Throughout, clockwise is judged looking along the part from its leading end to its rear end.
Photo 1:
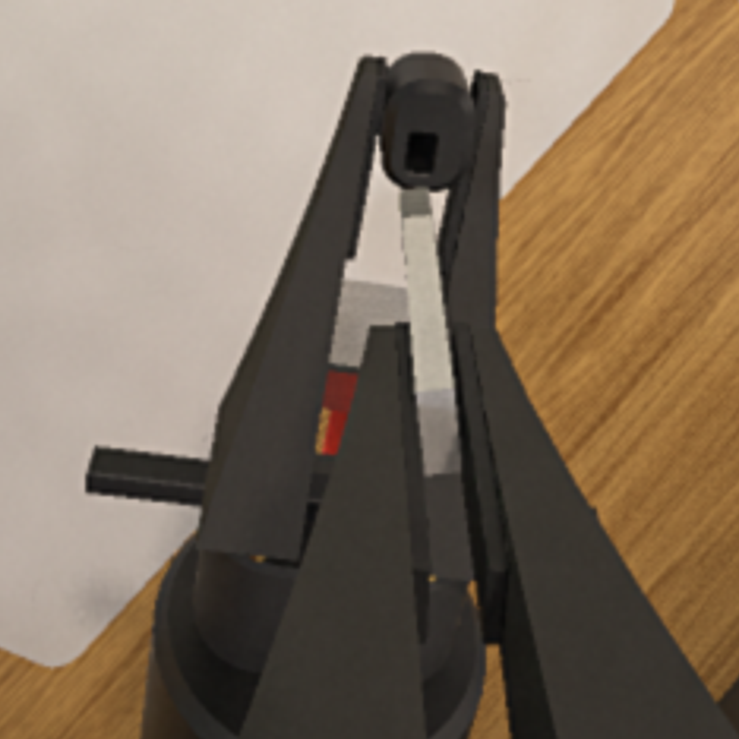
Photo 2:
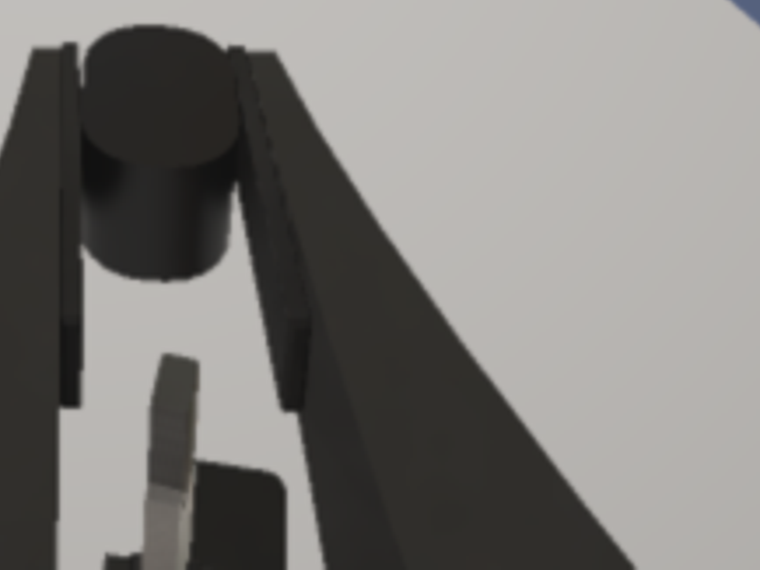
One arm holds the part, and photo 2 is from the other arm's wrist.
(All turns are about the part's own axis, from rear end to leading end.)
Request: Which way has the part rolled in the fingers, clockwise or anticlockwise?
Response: clockwise

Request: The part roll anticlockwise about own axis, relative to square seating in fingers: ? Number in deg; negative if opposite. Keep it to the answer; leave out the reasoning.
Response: -7.5
